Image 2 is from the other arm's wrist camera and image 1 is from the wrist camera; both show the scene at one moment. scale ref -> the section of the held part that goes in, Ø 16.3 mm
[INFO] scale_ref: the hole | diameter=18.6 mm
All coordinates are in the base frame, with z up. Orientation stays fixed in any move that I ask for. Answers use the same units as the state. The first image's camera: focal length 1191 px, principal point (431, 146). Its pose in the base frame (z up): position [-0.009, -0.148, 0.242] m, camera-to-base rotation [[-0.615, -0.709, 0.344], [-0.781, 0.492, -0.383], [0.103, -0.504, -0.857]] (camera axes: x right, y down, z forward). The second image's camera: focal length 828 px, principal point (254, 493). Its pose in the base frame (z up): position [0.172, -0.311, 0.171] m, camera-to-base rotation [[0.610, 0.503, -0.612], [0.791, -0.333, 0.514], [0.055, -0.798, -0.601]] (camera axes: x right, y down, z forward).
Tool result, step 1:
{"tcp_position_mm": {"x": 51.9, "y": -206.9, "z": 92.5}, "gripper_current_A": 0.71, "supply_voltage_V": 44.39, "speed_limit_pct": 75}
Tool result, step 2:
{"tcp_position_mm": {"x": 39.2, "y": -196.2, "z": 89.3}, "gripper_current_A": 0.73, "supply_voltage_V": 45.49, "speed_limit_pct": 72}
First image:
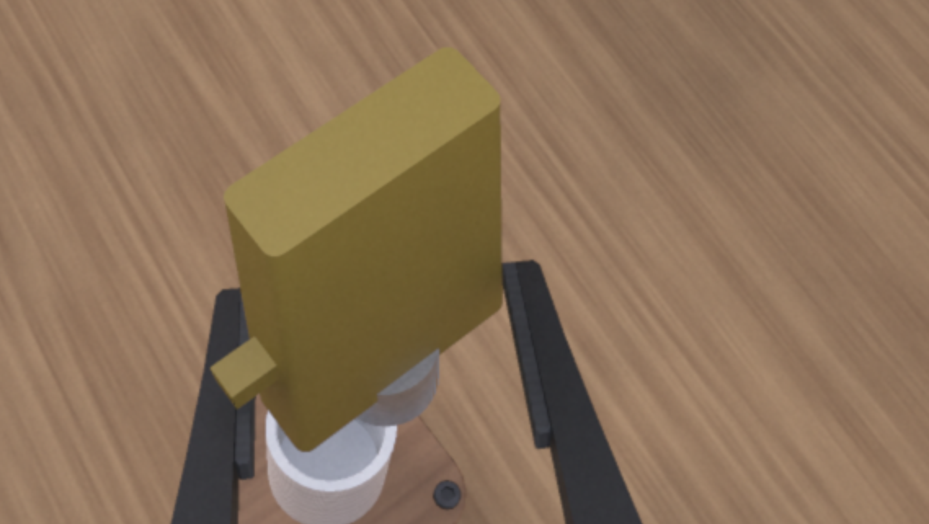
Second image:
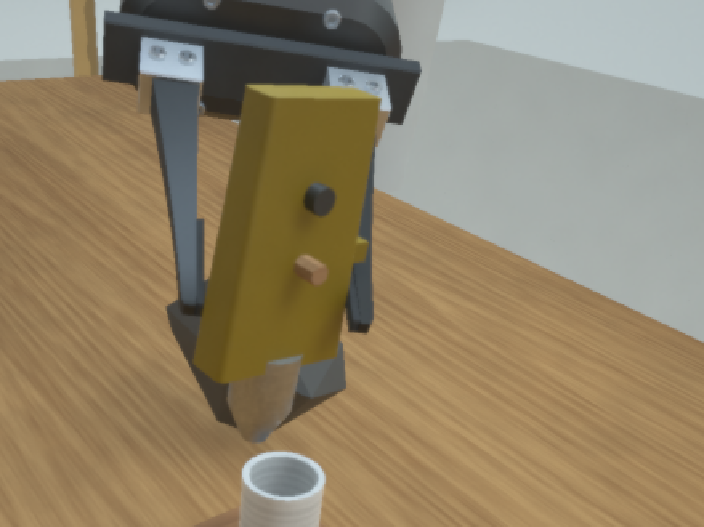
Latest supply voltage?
45.49 V
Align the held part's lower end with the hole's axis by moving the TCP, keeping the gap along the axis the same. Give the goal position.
{"x": 43.5, "y": -188.4, "z": 89.3}
